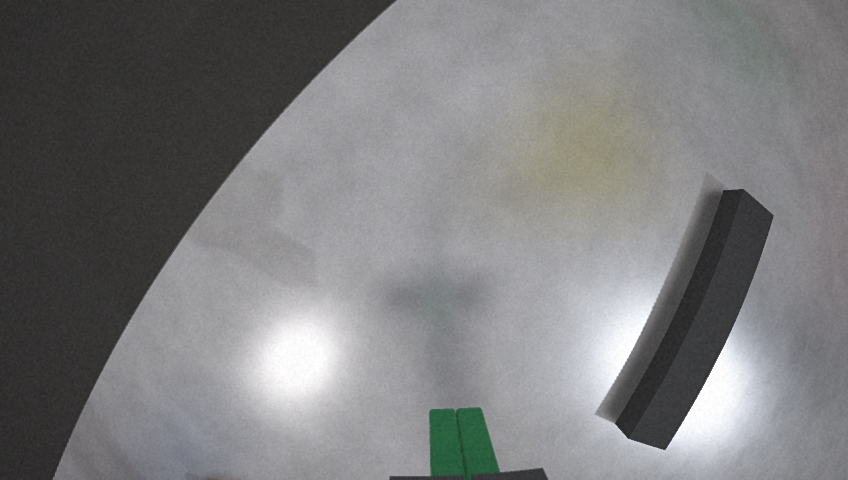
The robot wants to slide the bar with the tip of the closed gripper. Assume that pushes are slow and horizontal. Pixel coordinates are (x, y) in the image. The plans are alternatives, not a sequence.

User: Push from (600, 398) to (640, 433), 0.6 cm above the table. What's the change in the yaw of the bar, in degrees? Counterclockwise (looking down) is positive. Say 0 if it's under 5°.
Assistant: 16

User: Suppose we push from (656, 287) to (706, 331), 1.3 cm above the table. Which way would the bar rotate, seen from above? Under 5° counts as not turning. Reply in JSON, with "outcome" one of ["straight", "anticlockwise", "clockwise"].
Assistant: {"outcome": "anticlockwise"}

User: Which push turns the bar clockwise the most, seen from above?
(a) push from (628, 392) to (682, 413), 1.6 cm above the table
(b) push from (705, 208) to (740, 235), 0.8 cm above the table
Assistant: (b)

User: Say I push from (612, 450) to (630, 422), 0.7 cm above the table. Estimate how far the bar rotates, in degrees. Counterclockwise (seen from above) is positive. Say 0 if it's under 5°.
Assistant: 0

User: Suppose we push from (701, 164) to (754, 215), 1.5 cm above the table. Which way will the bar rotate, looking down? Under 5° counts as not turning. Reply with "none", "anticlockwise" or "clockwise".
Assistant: clockwise

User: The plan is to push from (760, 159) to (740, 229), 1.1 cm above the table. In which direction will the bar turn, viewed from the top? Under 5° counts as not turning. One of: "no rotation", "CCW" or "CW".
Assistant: no rotation
